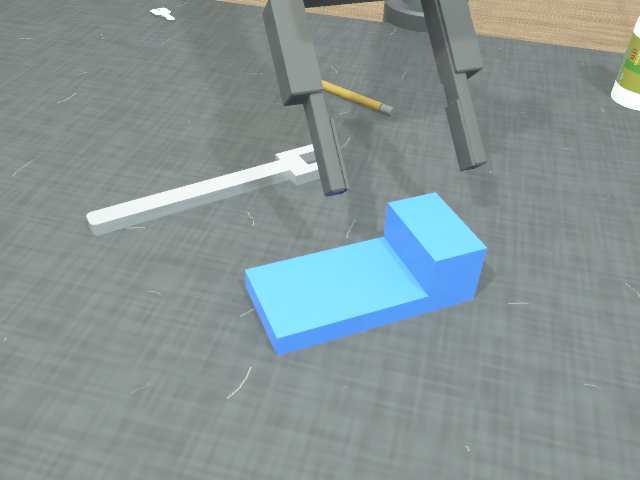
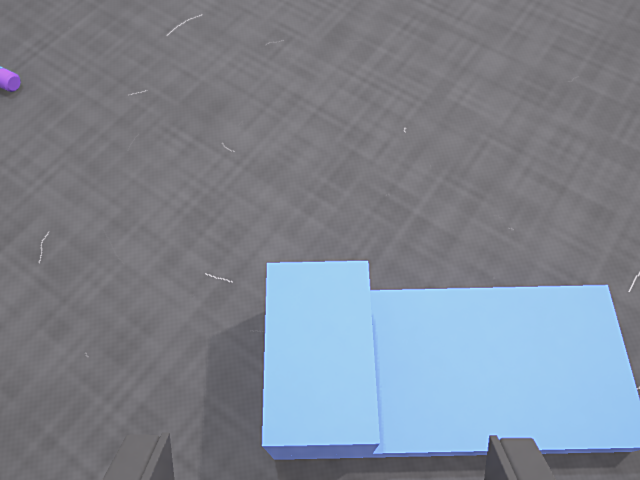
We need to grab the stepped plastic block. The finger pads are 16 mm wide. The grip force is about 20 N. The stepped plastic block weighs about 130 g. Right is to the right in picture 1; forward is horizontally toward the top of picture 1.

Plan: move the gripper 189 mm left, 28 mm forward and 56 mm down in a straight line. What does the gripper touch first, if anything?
The wrench
